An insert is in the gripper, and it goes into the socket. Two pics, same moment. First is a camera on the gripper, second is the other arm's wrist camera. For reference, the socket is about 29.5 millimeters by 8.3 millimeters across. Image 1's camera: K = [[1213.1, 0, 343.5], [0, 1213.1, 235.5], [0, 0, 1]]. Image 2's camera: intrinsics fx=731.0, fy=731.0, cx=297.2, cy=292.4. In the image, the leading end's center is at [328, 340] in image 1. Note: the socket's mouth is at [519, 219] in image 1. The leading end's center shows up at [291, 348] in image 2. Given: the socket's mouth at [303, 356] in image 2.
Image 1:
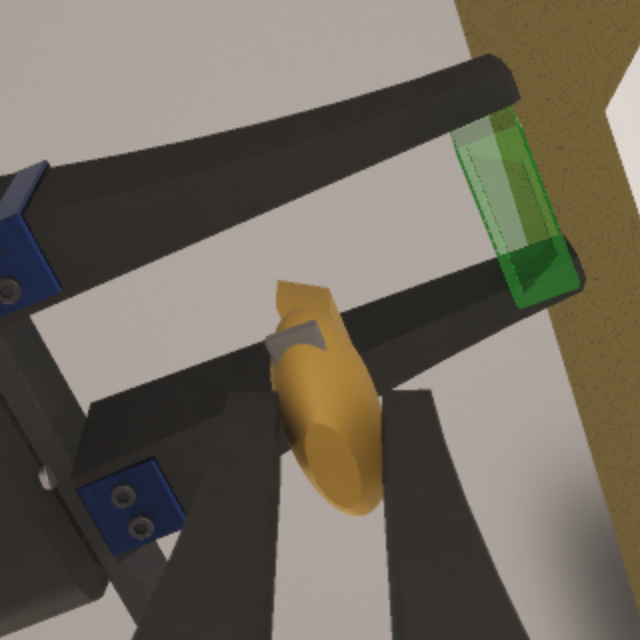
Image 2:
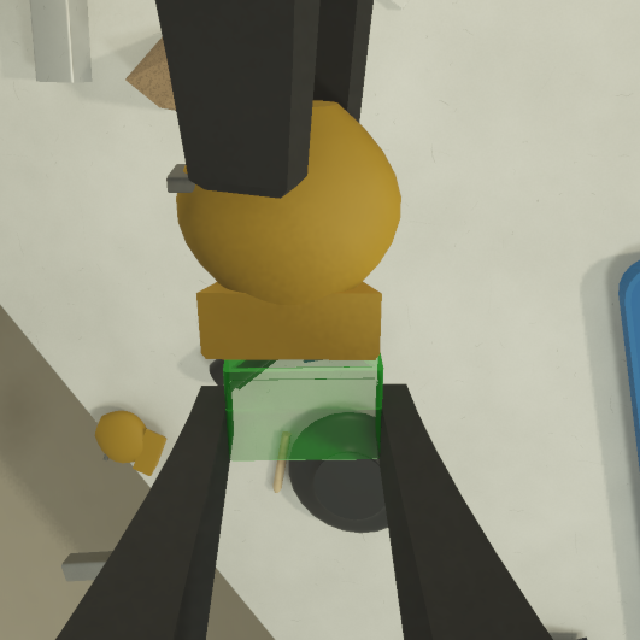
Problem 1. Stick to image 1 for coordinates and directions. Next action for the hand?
Turn the insert 2.2 degrees counterclockwise, as seen from its rear end. Move the insert 36.7 mm right and 5.8 mm towards the camera. Then guide it straight in.
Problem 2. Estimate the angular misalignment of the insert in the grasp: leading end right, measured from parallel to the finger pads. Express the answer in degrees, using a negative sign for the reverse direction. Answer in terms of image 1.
-1.2
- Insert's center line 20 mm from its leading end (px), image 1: [330, 399]
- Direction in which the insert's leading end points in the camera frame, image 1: [-0.03, -0.37, 0.93]
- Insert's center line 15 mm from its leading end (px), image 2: [289, 262]
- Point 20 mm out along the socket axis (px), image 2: [301, 273]
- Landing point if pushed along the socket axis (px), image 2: [293, 465]
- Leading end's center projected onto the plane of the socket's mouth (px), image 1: [328, 282]
